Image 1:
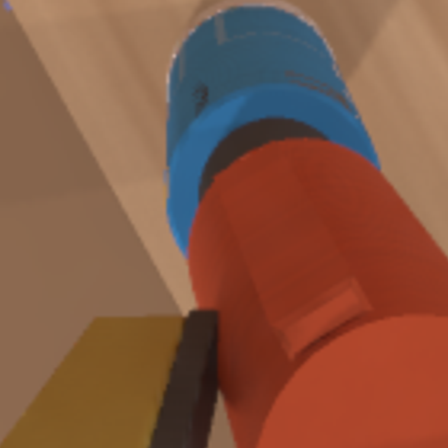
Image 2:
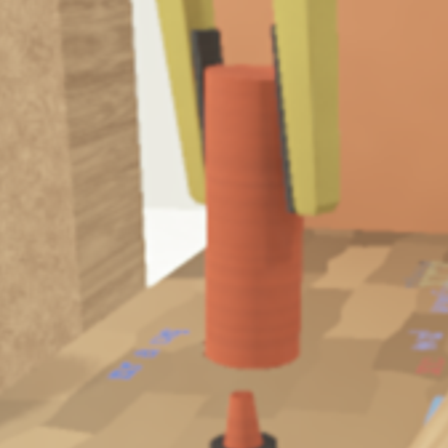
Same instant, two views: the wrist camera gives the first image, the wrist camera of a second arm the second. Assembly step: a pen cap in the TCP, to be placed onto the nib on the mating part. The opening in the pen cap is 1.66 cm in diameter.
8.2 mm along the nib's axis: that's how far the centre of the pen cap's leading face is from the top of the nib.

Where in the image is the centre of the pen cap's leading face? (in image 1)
(299, 249)
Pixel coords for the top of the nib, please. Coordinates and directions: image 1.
(287, 258)
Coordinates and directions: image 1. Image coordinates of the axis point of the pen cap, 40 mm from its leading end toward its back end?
(372, 395)
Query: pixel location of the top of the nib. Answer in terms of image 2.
(241, 394)
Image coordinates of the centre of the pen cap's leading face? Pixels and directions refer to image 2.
(252, 352)
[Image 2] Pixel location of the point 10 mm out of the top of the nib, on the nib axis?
(240, 346)
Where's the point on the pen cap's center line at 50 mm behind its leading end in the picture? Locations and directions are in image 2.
(256, 101)
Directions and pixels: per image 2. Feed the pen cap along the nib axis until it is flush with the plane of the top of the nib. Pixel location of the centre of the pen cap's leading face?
(254, 391)
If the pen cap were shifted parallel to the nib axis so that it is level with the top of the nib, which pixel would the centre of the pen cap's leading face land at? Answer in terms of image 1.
(293, 227)
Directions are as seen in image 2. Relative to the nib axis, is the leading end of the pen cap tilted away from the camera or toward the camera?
Away
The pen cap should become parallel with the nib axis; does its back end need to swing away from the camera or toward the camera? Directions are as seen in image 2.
Away
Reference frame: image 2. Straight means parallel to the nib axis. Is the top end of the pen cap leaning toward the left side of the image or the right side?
Right side
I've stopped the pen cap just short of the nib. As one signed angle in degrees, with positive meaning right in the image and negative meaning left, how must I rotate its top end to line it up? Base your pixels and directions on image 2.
-2°
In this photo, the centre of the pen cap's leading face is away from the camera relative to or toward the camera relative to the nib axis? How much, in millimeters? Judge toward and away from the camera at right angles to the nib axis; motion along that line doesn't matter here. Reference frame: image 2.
Away, 1 mm
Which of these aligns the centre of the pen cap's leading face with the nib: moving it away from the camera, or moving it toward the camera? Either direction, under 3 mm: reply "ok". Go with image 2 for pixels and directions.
ok
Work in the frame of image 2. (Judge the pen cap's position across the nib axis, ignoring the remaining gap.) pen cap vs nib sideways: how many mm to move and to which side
2 mm, left
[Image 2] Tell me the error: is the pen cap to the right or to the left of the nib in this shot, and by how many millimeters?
To the right, 2 millimeters
